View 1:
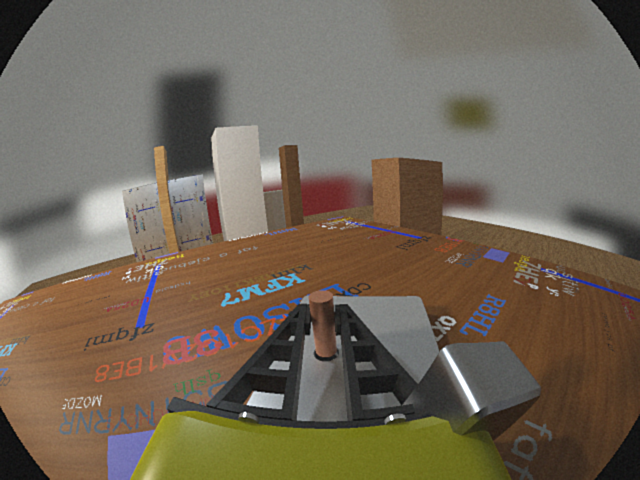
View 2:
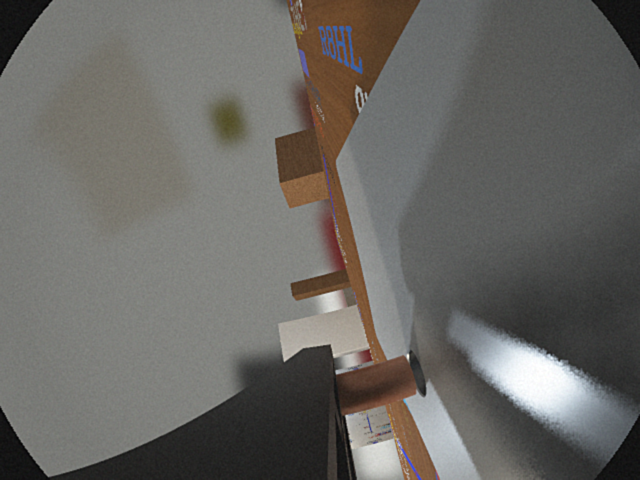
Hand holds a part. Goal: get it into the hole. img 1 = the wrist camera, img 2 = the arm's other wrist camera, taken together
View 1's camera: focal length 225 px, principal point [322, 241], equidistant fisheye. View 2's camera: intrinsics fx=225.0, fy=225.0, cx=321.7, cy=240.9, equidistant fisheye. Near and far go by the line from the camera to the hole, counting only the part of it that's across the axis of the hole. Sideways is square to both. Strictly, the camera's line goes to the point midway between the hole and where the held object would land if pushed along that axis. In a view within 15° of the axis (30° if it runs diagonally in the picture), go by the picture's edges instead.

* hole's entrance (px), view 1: [326, 352]
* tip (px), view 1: [326, 349]
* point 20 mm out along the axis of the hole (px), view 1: [323, 323]
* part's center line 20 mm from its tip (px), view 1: [323, 320]
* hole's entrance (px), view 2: [416, 373]
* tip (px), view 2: [408, 375]
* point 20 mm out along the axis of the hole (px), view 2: [337, 396]
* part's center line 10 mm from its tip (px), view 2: [370, 387]
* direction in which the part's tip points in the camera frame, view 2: [0.96, -0.27, -0.02]
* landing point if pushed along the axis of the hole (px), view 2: [415, 372]
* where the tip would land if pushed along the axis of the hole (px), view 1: [326, 352]

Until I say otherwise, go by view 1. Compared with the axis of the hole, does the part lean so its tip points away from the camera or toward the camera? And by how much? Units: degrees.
1 degree toward

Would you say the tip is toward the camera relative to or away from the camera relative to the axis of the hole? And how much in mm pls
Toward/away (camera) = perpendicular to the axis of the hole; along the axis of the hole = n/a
0.3 mm away
